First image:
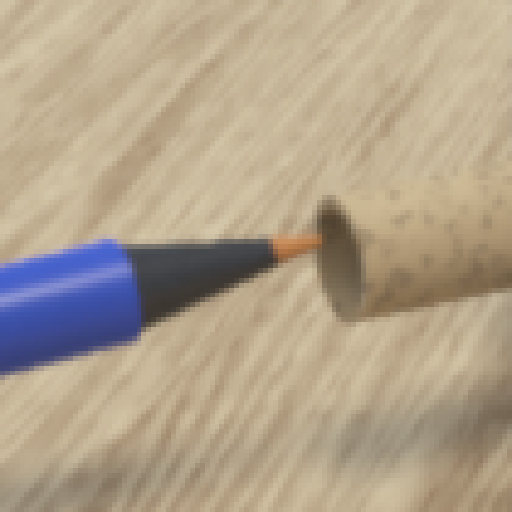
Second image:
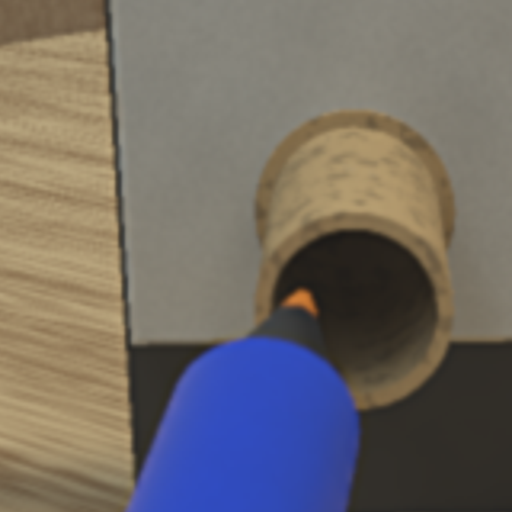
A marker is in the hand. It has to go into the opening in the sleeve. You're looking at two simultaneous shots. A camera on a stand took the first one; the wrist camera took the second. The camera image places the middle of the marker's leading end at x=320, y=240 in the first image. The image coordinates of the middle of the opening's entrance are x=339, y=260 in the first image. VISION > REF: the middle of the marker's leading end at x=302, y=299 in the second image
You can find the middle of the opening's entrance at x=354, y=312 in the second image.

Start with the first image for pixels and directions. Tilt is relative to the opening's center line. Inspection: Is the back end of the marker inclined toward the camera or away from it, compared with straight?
The back end is inclined 6° away from the camera.
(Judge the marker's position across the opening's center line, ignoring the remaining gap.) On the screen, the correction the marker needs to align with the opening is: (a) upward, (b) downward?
(b) downward
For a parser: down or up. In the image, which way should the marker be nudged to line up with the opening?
down
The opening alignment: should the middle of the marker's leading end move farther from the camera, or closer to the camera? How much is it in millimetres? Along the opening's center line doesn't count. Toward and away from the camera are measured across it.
closer, 4.1 mm
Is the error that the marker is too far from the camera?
Yes
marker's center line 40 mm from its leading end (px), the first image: x=80, y=301
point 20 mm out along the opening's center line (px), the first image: x=222, y=283
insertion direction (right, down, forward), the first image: [0.89, -0.15, 0.44]
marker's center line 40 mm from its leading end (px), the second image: x=254, y=462
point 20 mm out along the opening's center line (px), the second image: x=353, y=370
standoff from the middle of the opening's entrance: 0.8 mm
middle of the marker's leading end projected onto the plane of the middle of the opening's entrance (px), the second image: x=302, y=297
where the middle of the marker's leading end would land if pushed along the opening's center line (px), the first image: x=324, y=239
